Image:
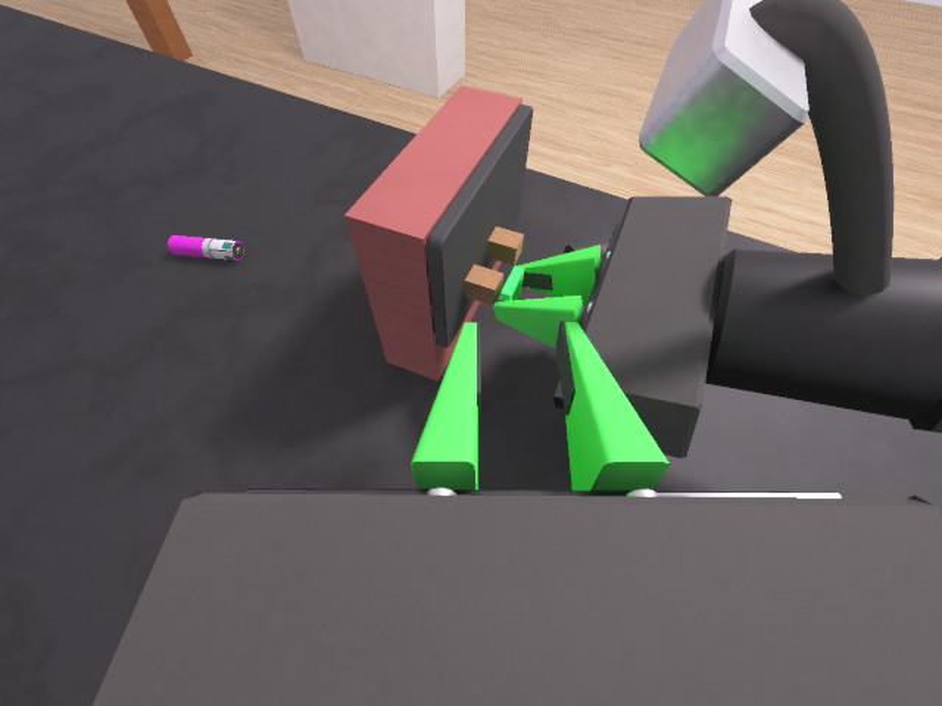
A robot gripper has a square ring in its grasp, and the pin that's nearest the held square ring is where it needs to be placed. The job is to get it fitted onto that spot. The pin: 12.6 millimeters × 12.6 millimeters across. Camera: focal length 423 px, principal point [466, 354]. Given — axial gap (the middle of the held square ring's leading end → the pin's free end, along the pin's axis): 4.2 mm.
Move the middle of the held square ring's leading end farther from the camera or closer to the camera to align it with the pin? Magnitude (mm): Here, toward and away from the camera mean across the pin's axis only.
Can't tell exactly from this view: probably between 7 mm closer and 10 mm farther. A closer look or another angle would help.
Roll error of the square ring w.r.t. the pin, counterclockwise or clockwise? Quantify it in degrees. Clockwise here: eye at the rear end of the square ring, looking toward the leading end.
0°
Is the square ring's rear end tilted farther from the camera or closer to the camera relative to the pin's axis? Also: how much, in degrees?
Closer, 1°
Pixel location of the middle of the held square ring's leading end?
[506, 292]
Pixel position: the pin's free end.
[498, 289]
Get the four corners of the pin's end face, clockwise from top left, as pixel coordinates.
[503, 273], [501, 289], [493, 306], [495, 290]
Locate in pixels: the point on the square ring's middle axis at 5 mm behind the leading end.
[515, 295]
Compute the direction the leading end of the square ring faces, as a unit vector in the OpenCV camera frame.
[-0.92, -0.33, 0.22]
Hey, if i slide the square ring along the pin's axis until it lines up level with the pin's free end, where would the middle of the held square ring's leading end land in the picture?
[498, 290]
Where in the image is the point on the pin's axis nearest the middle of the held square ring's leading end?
[506, 292]
